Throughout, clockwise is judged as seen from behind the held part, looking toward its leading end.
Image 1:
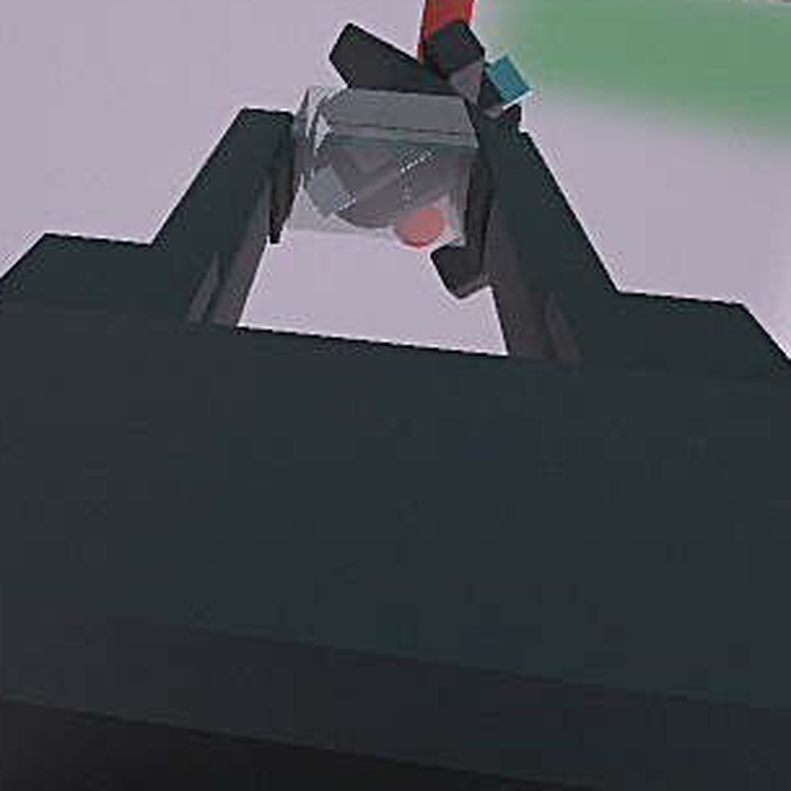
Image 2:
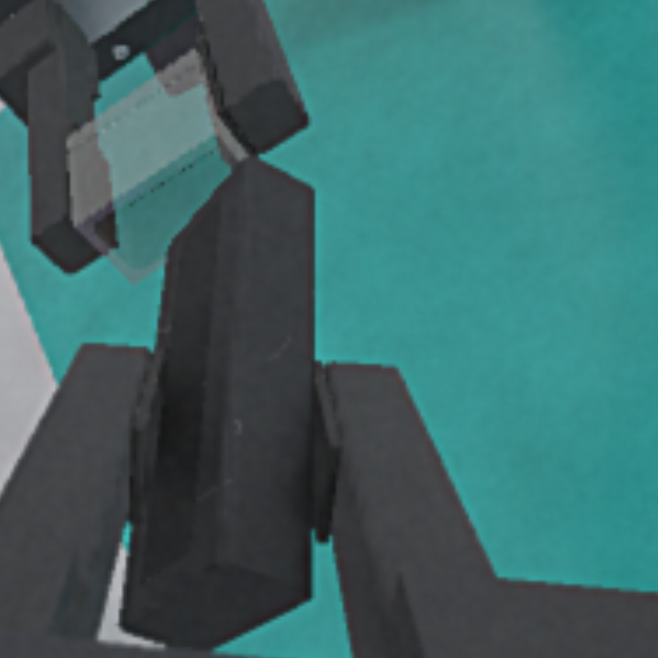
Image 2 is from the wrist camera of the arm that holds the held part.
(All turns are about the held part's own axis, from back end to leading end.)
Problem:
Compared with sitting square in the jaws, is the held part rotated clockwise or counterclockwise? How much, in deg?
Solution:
30° clockwise

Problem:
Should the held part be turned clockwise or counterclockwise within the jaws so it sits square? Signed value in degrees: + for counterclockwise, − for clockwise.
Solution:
30
